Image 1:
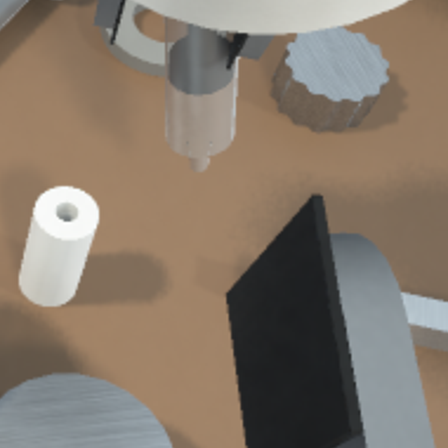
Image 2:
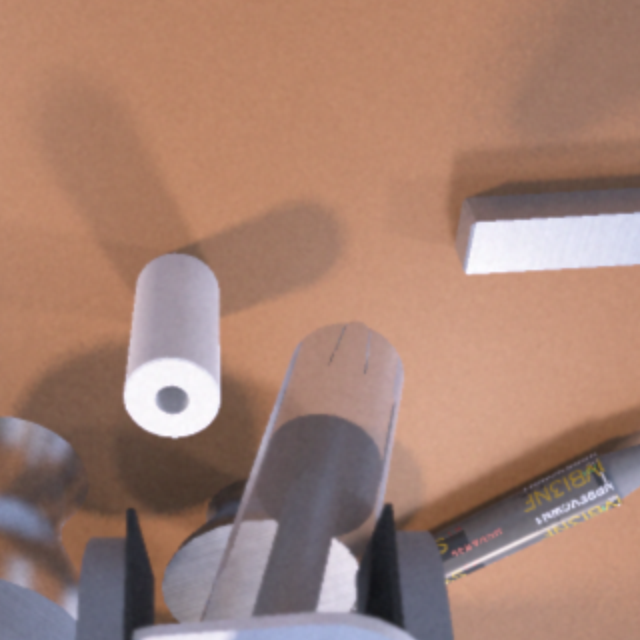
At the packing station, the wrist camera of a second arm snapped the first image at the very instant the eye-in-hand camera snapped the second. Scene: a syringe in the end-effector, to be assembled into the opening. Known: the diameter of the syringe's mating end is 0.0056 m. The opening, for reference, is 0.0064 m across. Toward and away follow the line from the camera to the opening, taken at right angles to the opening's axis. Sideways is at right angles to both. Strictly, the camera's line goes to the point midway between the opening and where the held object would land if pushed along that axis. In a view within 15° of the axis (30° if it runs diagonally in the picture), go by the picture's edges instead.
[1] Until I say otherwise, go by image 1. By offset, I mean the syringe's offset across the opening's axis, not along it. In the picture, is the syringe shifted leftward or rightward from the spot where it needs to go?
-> It's shifted rightward.
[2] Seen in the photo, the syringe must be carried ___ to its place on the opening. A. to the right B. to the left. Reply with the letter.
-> B
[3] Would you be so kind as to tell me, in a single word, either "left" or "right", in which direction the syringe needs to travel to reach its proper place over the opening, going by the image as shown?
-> left
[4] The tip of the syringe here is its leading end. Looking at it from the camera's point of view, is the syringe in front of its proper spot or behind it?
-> behind
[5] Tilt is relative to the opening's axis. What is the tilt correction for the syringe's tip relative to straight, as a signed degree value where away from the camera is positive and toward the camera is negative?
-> +2°
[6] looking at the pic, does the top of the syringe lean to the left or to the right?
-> left
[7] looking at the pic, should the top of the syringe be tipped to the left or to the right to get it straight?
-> right
